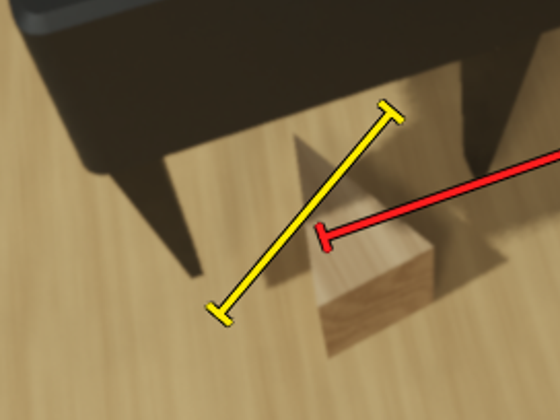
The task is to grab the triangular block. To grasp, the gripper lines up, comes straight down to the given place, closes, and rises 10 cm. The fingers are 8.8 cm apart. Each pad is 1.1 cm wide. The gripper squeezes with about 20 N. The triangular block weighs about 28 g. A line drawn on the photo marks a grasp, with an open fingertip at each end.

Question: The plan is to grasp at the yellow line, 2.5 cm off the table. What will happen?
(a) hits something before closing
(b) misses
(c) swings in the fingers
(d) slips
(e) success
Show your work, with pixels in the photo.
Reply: Open fingertips: [219, 314] and [391, 111]
Way in: clear.
The fingers overlap it by 1.8 cm from their tips.
Width at the pads: 1.8 cm
Once gripped, the pads press on it about 20° from head-on.
Weight: about 28 g
Center of mass: [350, 255], 2.1 cm horizontally from the middle of where it's gripped
The pads can hold that.
Answer: e
